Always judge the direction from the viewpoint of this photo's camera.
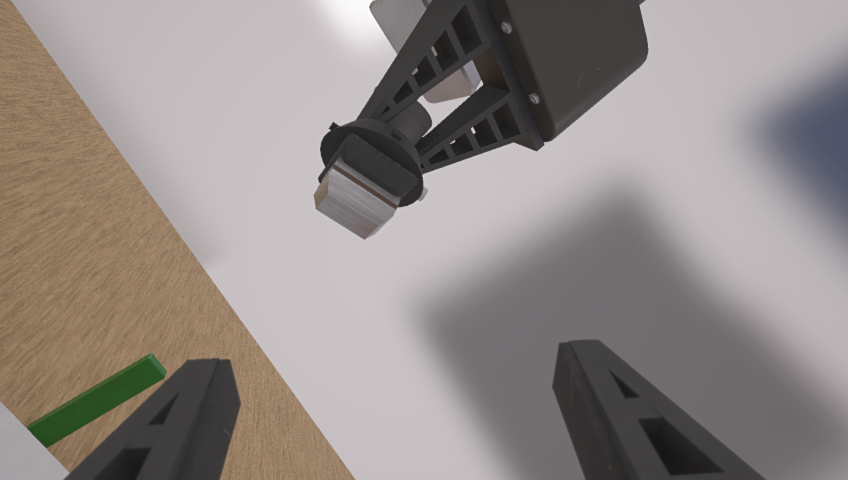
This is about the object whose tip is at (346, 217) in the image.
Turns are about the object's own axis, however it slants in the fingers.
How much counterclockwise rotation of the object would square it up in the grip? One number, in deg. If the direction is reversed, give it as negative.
-30.2
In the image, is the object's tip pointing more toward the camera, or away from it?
toward
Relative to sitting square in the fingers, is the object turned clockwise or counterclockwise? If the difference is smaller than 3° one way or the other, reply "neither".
counterclockwise
